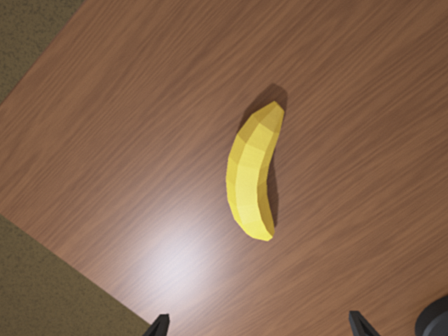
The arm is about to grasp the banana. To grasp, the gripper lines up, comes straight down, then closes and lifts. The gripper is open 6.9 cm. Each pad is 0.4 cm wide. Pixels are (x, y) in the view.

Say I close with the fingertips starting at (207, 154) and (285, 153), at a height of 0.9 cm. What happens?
It's held firmly, and lifts cleanly.
